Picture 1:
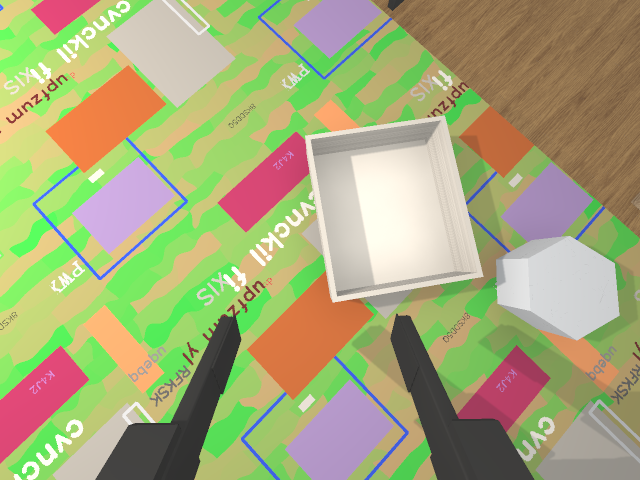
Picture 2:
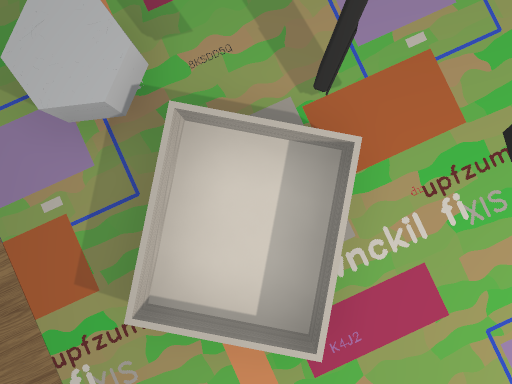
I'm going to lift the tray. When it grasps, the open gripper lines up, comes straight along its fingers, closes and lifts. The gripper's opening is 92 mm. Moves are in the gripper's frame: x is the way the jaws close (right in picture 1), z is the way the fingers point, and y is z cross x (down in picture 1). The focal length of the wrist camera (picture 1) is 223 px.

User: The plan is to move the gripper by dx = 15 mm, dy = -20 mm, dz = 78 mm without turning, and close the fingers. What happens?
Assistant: It's held firmly, and lifts cleanly.

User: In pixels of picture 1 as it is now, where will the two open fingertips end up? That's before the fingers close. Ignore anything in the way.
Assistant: (280, 236) and (386, 236)

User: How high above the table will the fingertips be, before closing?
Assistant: 18 mm
